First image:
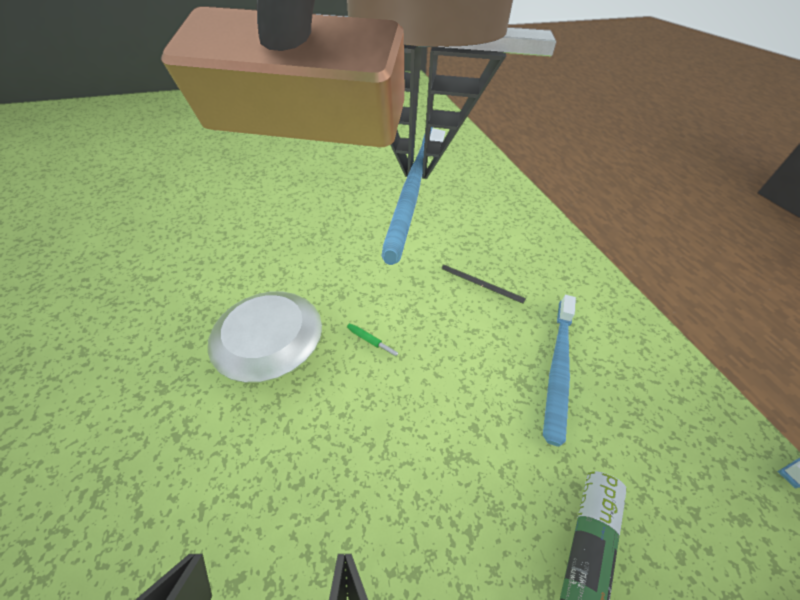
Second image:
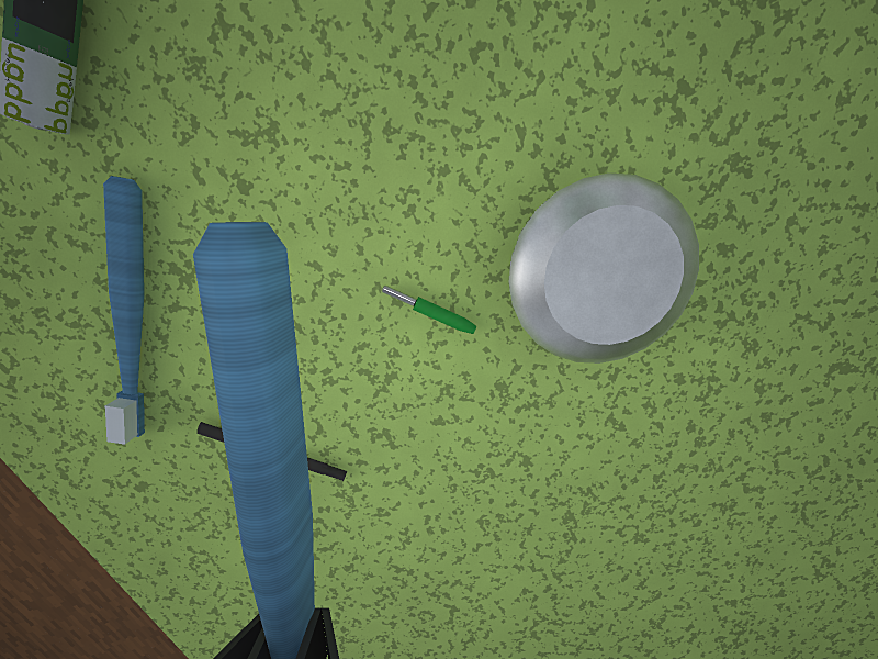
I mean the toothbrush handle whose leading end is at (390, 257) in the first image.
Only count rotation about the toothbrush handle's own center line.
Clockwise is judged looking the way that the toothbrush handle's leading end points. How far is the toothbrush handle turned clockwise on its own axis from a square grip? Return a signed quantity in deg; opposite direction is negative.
-7
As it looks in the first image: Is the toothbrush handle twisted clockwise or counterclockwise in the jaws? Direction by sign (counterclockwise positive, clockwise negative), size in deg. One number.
-7
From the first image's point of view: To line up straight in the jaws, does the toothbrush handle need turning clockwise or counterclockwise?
counterclockwise
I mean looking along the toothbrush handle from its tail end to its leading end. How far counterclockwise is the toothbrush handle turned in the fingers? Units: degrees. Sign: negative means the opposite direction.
7
